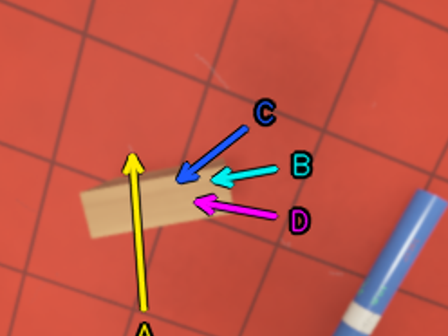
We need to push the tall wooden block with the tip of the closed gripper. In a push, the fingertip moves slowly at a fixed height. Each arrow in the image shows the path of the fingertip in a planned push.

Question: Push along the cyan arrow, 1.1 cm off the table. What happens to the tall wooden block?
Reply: It slides along with almost no turn.

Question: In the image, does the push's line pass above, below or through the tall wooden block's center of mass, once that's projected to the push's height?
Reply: Through it

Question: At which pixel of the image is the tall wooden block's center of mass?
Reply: (166, 192)

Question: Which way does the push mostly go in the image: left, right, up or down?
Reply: left

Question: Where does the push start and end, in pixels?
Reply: From (275, 169) to (215, 179)
